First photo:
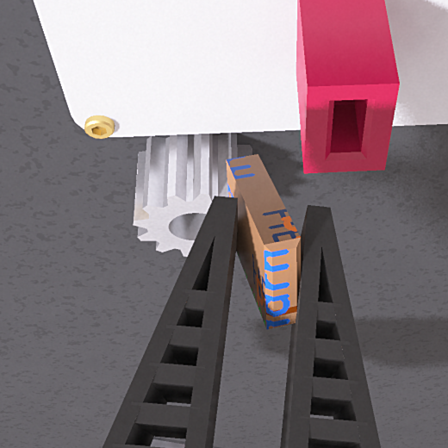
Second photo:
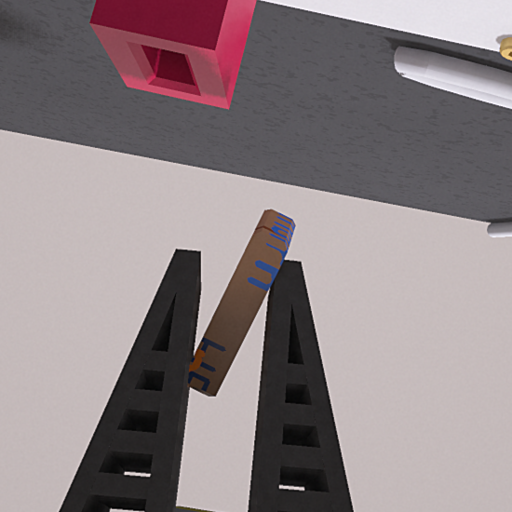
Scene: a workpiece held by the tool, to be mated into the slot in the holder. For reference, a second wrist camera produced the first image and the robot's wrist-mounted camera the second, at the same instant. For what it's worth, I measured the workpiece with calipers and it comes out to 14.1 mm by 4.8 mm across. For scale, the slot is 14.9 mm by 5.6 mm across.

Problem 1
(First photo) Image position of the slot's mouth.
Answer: x=348, y=131

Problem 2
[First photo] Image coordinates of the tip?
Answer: x=242, y=193

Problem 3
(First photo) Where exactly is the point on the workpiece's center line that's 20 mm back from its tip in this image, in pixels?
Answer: x=279, y=276

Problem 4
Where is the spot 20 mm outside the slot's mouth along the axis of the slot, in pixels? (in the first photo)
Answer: x=361, y=233

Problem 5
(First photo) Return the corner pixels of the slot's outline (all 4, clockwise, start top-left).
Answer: x=334, y=104, x=368, y=102, x=361, y=156, x=330, y=157

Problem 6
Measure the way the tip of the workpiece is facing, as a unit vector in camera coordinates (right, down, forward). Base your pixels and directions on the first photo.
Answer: [-0.32, -0.47, 0.82]

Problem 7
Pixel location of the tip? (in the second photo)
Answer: x=277, y=224

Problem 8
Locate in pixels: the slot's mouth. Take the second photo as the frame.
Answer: x=166, y=70

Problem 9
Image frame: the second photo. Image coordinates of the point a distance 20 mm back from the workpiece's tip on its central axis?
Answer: x=213, y=355

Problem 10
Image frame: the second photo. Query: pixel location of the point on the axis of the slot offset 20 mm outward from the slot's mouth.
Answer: x=125, y=222

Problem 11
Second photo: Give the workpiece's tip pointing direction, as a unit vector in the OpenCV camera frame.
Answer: [0.43, -0.88, -0.19]

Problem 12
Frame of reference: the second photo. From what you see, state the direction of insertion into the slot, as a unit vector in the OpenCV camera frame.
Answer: [0.22, -0.95, 0.20]

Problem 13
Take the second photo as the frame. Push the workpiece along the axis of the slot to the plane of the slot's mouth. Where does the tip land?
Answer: x=303, y=113

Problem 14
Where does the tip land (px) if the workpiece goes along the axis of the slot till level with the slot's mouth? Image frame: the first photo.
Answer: x=240, y=114

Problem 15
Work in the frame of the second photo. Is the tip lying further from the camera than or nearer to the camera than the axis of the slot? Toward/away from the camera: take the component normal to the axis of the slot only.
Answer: further

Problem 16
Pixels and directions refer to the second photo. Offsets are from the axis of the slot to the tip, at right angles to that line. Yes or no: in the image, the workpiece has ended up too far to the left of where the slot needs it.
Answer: No

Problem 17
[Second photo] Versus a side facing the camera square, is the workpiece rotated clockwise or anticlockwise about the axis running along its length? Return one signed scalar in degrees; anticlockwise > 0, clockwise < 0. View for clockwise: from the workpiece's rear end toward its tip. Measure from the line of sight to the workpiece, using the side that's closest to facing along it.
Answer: -1

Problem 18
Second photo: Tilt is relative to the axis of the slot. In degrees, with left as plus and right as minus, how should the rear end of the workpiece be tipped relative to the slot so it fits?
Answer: -11°

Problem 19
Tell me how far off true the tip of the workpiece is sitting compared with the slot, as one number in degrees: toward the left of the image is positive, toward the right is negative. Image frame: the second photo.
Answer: -11°

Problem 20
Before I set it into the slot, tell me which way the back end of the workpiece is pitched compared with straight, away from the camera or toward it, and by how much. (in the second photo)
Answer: Away from the camera by 24°

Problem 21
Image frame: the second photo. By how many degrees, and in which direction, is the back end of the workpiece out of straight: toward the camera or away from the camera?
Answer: 24°, away from the camera
